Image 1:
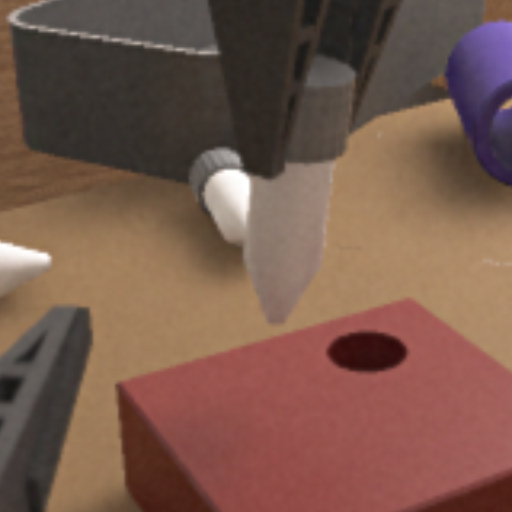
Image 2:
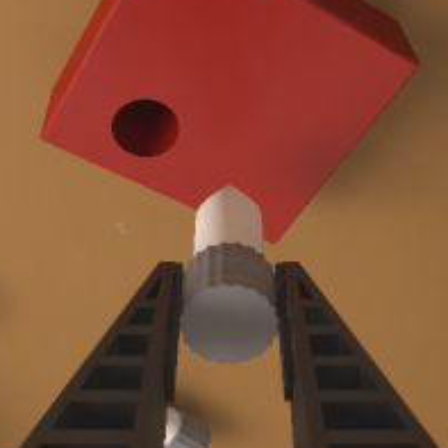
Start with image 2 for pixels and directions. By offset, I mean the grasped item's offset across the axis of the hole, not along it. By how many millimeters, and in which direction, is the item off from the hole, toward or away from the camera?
8.7 mm away from the camera
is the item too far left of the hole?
no
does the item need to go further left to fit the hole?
yes
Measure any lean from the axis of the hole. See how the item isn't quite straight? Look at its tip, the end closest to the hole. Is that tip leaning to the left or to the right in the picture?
Right
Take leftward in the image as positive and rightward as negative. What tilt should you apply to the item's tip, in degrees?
3°
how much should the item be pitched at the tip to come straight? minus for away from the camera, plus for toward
+7°
